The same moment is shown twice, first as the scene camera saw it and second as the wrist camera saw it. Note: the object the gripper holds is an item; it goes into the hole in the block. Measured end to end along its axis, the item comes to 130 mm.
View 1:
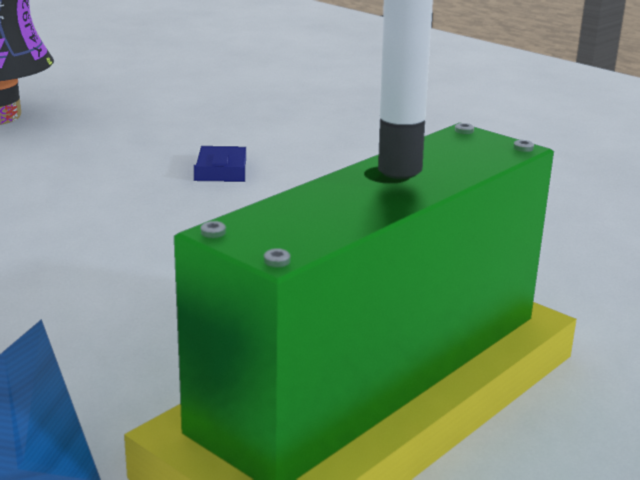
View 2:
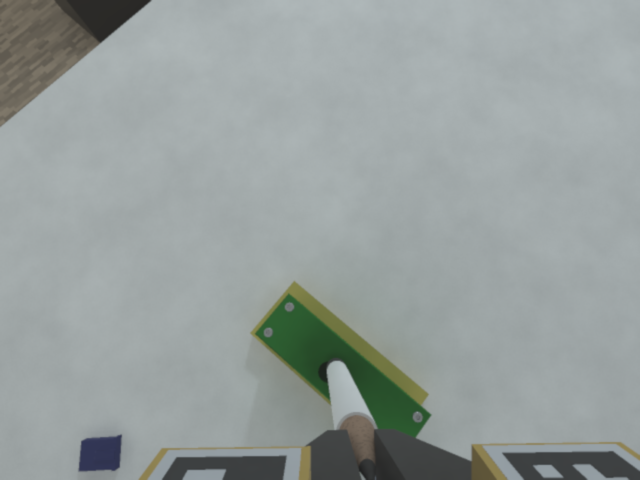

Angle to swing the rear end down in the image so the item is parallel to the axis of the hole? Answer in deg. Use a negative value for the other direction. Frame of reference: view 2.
-1
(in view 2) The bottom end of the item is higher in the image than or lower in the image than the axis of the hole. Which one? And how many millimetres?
higher, 3 mm
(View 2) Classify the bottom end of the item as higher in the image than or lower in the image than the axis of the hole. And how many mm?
higher, 3 mm
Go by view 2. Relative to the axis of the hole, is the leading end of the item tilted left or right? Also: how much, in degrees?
left, 1 deg
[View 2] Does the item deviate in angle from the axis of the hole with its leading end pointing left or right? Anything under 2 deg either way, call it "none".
none
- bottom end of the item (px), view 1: [400, 172]
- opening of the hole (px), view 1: [387, 174]
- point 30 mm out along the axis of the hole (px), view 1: [395, 43]
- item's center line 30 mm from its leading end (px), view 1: [406, 38]
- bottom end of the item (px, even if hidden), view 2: [335, 367]
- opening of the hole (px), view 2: [328, 372]
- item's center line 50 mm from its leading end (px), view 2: [341, 386]
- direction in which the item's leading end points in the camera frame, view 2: [0.00, 0.21, 0.98]
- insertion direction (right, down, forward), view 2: [0.01, 0.23, 0.97]
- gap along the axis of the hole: 2 mm
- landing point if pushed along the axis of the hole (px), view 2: [335, 367]
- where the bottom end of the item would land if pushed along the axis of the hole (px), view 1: [399, 181]
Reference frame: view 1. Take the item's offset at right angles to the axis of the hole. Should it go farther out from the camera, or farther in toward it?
Farther out from the camera, 4 mm.
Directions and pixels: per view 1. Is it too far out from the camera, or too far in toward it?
Too far in toward the camera, 4 mm.
